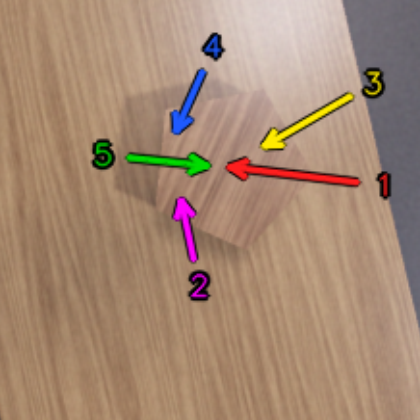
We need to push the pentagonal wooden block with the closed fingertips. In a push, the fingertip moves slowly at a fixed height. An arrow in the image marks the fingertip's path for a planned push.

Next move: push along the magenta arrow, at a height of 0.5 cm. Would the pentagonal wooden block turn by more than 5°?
Yes
